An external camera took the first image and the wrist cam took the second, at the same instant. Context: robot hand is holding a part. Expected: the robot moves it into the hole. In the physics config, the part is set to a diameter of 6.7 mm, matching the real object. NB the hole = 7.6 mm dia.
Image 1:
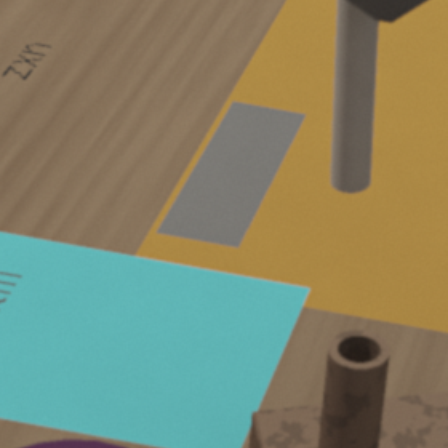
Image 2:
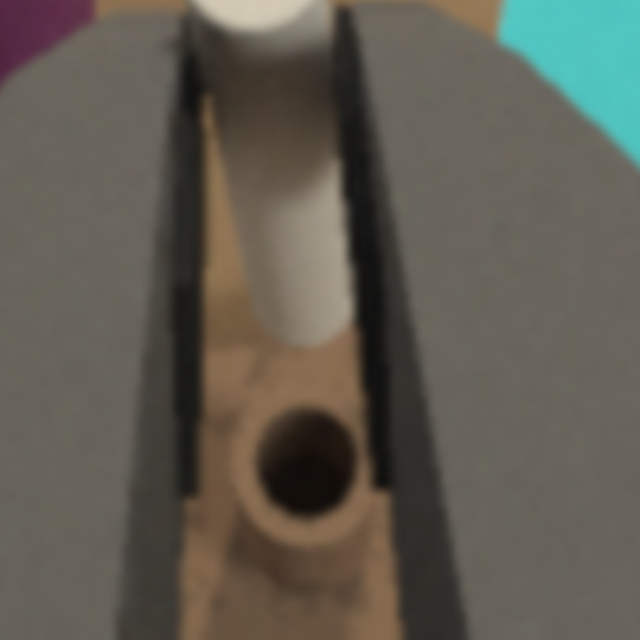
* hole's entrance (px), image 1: [359, 349]
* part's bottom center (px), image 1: [350, 181]
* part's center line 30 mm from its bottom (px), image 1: [357, 27]
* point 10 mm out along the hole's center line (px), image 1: [364, 302]
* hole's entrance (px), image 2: [306, 462]
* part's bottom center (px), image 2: [303, 289]
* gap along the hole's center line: 35 mm
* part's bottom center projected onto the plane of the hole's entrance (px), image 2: [303, 394]
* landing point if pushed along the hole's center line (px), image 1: [333, 348]
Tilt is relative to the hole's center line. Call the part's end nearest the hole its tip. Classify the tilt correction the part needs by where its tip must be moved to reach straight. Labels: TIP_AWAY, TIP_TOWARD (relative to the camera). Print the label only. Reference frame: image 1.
TIP_TOWARD
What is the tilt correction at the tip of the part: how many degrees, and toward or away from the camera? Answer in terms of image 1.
2.5° toward the camera
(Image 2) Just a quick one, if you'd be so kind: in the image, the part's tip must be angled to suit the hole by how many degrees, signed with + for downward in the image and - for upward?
-2.9°
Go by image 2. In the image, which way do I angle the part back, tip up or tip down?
Tip up
